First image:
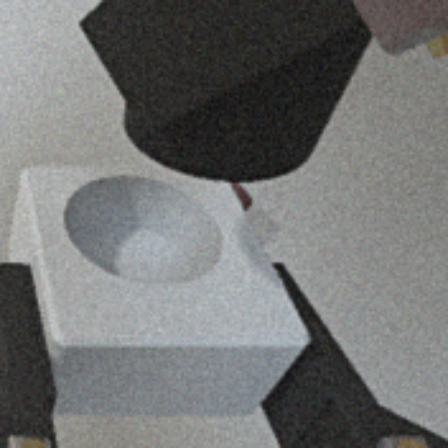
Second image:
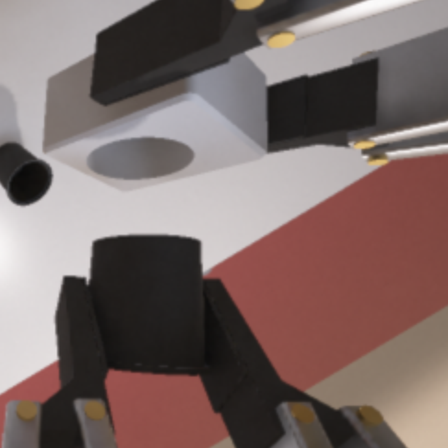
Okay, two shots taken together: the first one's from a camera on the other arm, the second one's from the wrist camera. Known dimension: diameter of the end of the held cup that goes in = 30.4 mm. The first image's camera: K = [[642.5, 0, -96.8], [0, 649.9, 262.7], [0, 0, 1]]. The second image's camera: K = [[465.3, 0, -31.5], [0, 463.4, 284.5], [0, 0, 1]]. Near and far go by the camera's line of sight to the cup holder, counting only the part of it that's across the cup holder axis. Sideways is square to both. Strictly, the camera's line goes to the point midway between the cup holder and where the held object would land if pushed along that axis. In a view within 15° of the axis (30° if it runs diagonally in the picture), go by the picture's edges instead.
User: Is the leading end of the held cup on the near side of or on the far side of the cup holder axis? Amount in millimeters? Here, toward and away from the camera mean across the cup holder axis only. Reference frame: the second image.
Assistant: Near side, 5.8 mm

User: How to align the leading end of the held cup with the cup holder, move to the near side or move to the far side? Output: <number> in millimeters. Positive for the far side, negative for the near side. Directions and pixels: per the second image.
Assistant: 5.8

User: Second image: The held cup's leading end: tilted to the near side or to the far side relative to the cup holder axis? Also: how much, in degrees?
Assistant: Near side, 5 deg

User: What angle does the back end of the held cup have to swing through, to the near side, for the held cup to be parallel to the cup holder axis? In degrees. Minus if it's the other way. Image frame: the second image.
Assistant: 5

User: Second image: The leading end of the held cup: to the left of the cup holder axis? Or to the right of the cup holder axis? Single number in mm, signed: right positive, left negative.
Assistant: 2.8

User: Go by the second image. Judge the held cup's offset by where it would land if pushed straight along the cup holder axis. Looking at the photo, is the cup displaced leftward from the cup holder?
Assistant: No

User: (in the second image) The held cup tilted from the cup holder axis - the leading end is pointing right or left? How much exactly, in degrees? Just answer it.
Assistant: 0 deg
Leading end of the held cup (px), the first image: [215, 126]
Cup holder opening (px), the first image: [141, 226]
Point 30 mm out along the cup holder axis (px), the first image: [188, 102]
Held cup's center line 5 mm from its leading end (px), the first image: [223, 101]
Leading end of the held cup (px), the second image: [144, 243]
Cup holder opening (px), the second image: [138, 160]
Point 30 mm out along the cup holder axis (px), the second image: [134, 251]
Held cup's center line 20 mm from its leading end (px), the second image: [142, 310]
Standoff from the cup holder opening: 28.9 mm
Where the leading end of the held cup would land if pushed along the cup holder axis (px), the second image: [148, 152]
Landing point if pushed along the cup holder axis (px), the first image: [165, 245]

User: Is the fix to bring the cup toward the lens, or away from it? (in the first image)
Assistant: Away from the lens, 3.2 mm.
